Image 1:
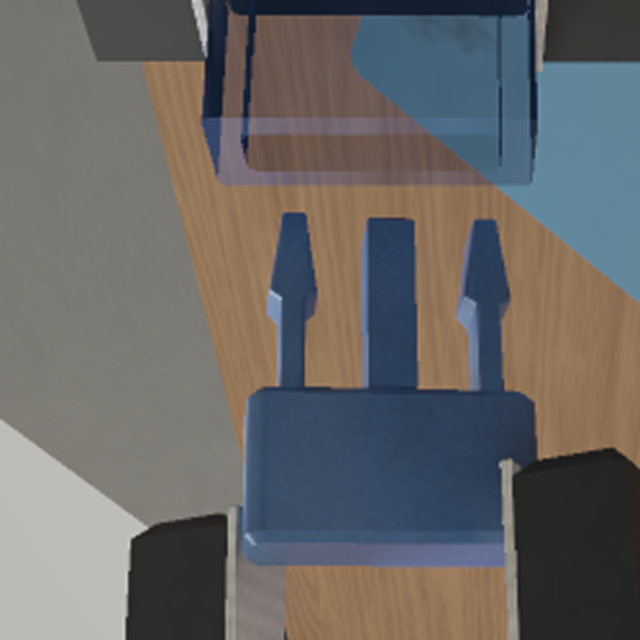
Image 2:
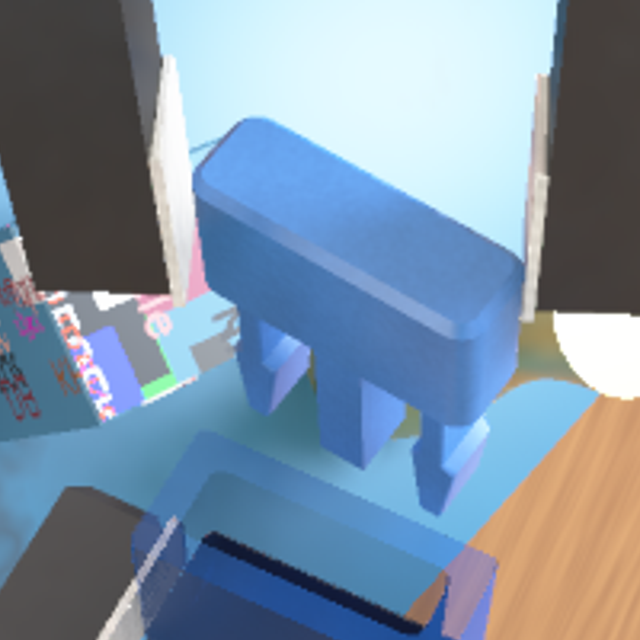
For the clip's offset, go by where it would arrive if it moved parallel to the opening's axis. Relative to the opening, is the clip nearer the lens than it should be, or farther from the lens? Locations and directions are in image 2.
Farther
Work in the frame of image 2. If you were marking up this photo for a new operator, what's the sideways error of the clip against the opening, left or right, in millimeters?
Right, 4.4 mm
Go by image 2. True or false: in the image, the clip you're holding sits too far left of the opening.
False
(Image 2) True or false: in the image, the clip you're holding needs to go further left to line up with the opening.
True
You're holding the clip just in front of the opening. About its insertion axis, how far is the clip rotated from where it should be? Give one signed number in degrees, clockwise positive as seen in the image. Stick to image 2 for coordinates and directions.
+8°
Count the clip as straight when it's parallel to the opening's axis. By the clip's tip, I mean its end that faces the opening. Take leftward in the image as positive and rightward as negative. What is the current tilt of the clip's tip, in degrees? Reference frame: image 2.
-2°
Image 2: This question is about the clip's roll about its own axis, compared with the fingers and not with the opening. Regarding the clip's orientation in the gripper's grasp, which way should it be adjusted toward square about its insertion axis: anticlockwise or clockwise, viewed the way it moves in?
Anticlockwise
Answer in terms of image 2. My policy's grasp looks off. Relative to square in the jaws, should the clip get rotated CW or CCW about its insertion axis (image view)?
CCW
